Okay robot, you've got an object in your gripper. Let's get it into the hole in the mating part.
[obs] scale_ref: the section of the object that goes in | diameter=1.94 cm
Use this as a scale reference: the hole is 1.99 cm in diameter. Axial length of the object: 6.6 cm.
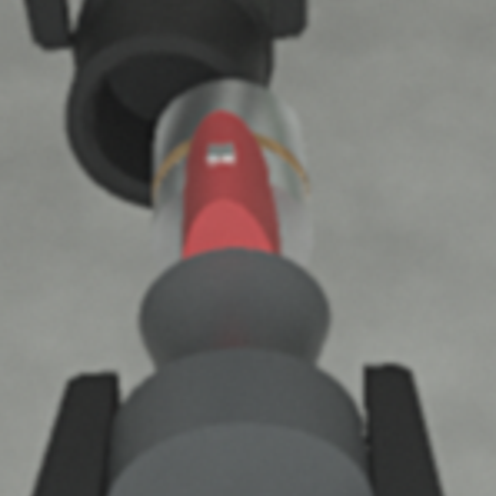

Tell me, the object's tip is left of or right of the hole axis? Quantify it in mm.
8.7 mm right
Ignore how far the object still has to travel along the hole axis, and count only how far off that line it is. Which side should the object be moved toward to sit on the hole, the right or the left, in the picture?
left
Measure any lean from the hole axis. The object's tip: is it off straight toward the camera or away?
Toward, by 4.3°.
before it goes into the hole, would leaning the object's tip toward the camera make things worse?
yes
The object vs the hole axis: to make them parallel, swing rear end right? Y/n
no
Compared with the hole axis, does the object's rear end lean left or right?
right
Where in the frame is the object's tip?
[229, 140]
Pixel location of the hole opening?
[164, 126]
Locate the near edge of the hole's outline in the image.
[169, 58]
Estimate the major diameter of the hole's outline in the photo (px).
150
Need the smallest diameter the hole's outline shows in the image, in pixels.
130
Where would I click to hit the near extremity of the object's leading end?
[236, 80]
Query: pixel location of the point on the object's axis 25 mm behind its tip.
[233, 257]
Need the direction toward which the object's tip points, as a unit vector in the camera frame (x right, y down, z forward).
[-0.08, -0.64, 0.76]
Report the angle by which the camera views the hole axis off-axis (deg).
28.3
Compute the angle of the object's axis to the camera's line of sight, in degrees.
33.2
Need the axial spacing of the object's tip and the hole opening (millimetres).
3.6
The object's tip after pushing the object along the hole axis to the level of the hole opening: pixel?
[230, 128]
